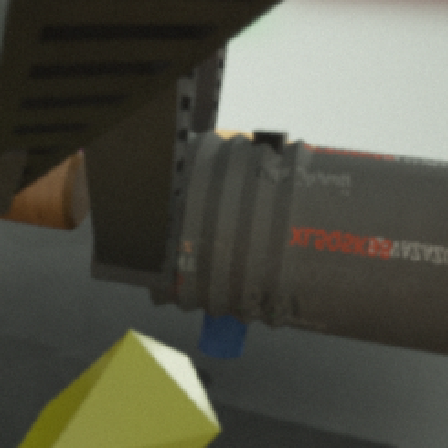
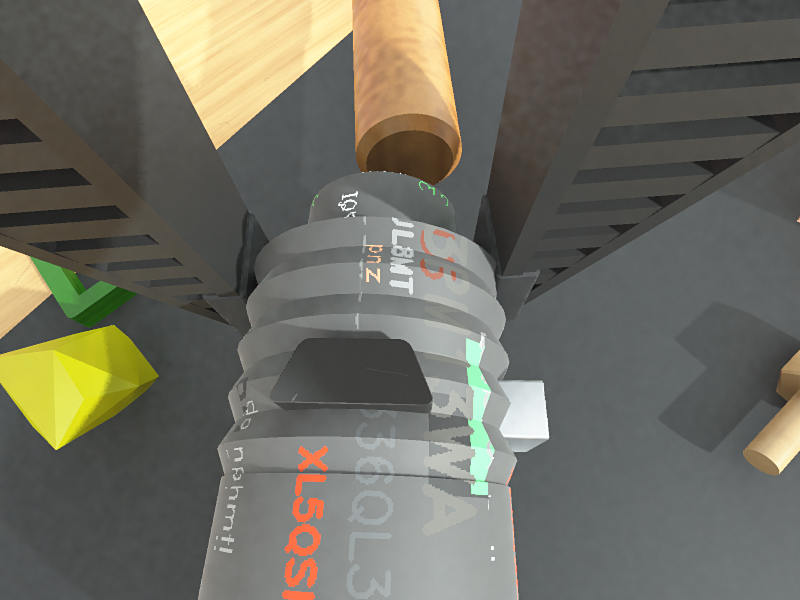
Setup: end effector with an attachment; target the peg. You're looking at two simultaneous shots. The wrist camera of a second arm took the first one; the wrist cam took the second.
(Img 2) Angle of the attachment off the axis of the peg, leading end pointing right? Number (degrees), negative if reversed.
5
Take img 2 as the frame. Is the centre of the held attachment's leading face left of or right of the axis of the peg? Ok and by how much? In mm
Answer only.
Left, 6.0 mm
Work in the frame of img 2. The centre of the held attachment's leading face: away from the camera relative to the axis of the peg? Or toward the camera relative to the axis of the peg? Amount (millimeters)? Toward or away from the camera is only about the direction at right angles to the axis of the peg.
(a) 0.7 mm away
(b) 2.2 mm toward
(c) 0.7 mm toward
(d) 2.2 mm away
d
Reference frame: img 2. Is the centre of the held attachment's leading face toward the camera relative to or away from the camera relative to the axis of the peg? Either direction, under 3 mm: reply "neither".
neither
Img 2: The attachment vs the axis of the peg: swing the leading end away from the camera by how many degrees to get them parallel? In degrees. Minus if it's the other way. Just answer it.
-1
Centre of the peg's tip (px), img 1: (83, 192)
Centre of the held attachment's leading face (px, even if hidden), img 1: (118, 209)
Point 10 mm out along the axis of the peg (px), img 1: (118, 196)
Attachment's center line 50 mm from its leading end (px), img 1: (315, 238)
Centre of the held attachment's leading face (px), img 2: (383, 220)
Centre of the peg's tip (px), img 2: (409, 164)
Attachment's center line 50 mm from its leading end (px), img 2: (366, 503)
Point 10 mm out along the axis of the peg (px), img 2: (413, 204)
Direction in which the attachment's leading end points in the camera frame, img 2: [0.03, -0.90, 0.43]
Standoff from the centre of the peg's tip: 11.7 mm
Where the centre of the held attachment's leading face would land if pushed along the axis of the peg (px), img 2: (380, 173)
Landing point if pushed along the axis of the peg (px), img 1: (75, 203)
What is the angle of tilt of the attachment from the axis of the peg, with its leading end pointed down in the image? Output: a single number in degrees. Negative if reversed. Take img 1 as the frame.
0
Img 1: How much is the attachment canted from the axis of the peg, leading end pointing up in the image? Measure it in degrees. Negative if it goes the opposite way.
0
